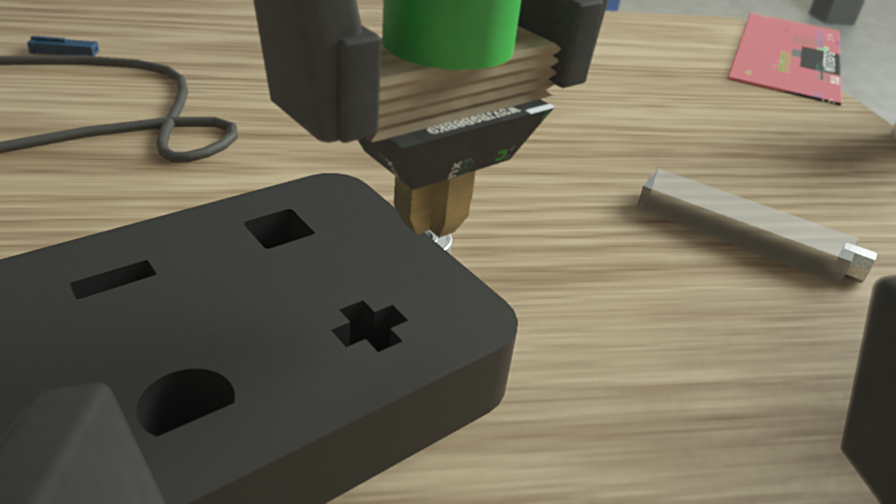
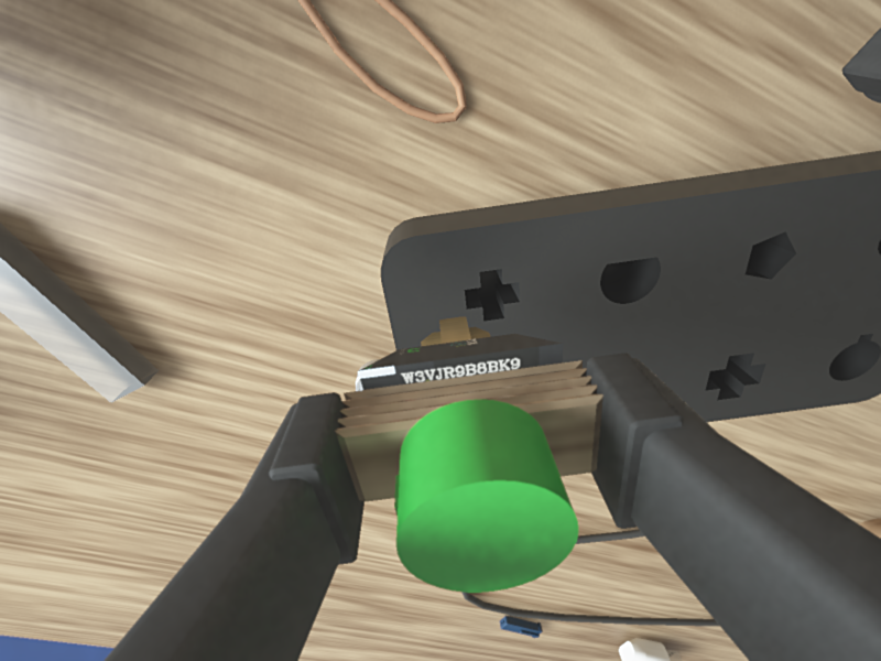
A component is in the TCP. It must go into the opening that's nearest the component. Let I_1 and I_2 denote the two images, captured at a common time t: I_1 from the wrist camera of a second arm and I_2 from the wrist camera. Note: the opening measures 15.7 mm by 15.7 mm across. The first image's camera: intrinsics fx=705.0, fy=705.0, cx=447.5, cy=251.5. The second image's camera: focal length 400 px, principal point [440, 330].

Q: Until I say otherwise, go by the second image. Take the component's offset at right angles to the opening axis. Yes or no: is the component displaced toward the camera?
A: Yes
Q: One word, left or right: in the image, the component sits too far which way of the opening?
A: left
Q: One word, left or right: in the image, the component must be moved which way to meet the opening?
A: right
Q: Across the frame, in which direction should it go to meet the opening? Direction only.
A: right
